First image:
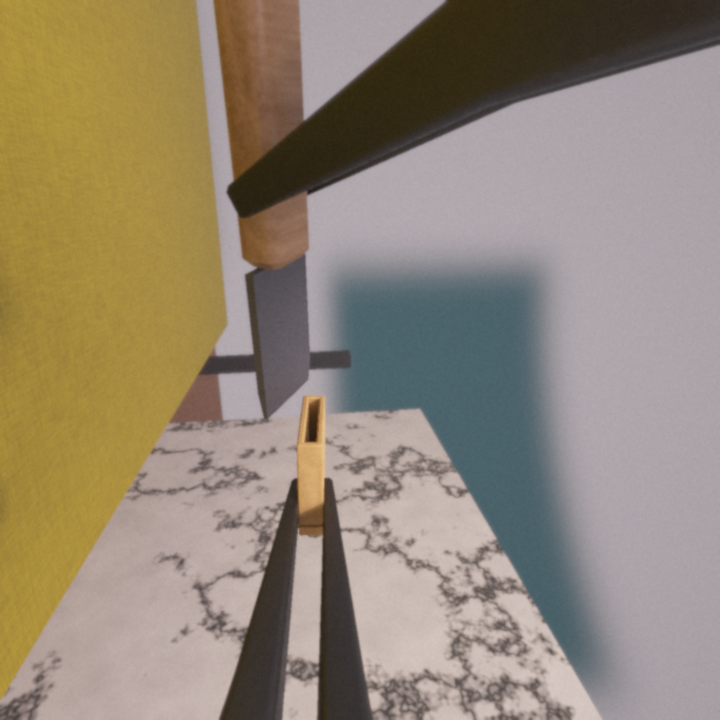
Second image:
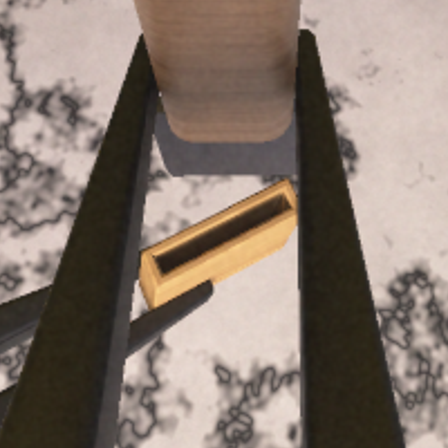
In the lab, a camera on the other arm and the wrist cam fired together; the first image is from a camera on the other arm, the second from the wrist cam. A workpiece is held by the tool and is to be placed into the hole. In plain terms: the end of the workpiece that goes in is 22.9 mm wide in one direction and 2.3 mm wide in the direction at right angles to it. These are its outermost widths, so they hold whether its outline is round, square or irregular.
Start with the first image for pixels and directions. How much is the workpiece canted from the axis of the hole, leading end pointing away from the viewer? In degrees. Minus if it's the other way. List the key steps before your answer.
Leading end at (287, 398)
50 mm back along its center line: (273, 215)
If it were straight, that would be at (281, 211)
The difference has a component of 2.7 px toward the viewer
At about 0.47 px/mm, that's 2.7 / 0.47 = 5.7 mm
Its back end leans asin(5.7 / 50) = 7° that way, so its leading end points away from the viewer
=> 7
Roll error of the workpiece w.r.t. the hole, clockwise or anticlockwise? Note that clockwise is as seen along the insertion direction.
clockwise
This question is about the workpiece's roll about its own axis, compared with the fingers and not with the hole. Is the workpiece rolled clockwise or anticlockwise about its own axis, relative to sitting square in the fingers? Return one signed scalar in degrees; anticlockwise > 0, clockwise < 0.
0
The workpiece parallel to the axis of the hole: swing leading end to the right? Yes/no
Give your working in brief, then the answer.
Leading end at (287, 398)
50 mm back along its center line: (273, 215)
If it were straight, that would be at (281, 211)
The difference has a component of 6.7 px to the left
At about 4.35 px/mm, that's 6.7 / 4.35 = 1.5 mm
Its back end leans asin(1.5 / 50) = 2° that way, so its leading end points to the right
=> no
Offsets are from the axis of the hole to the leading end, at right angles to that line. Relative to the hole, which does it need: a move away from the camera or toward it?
toward
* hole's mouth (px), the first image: (312, 417)
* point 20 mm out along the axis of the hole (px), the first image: (311, 349)
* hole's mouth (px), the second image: (225, 230)
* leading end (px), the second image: (237, 172)
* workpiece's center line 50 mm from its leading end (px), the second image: (228, 80)
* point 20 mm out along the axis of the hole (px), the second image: (236, 200)
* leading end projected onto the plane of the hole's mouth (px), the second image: (236, 177)
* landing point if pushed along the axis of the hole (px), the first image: (287, 408)
